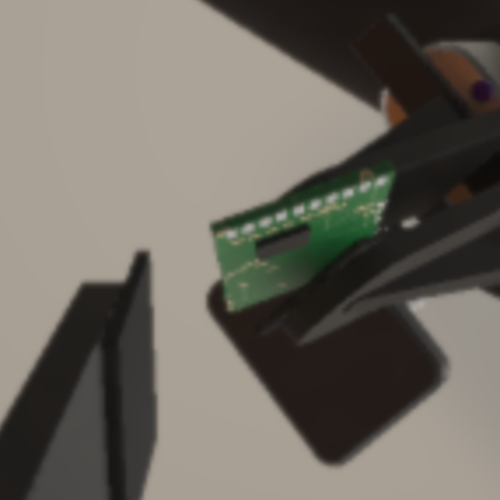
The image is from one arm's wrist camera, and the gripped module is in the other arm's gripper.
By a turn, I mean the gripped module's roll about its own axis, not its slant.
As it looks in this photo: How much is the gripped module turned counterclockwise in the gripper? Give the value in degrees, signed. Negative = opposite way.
-17

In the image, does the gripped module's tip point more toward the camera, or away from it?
toward

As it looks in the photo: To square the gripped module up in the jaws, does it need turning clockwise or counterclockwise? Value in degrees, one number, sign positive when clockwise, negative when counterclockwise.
-17
